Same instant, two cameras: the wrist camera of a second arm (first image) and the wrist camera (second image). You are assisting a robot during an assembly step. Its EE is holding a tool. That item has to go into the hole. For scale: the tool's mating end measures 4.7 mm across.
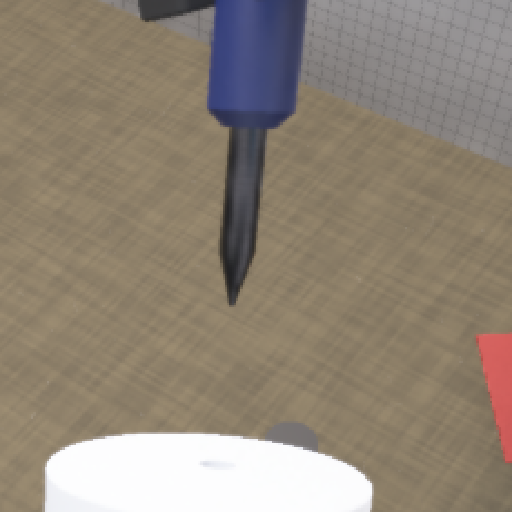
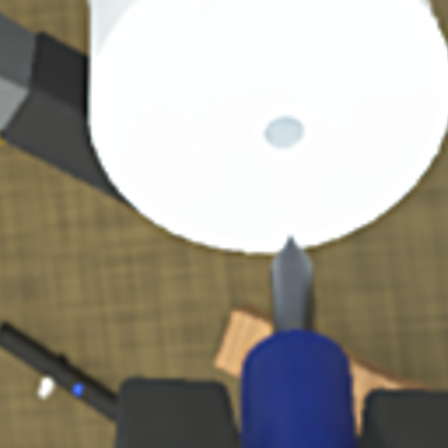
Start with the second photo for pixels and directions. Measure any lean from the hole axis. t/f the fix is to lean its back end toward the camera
false

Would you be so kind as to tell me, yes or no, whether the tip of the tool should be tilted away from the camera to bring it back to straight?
No

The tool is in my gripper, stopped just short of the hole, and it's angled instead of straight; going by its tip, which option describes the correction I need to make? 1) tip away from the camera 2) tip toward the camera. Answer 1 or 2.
2

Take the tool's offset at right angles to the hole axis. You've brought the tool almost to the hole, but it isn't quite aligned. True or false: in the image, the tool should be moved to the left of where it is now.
False

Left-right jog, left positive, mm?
-1 mm

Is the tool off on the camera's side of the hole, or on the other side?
the camera's side

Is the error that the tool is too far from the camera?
No

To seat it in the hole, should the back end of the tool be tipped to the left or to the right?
right

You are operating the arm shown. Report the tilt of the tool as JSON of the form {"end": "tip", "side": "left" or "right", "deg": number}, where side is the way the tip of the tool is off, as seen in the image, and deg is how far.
{"end": "tip", "side": "right", "deg": 4.0}
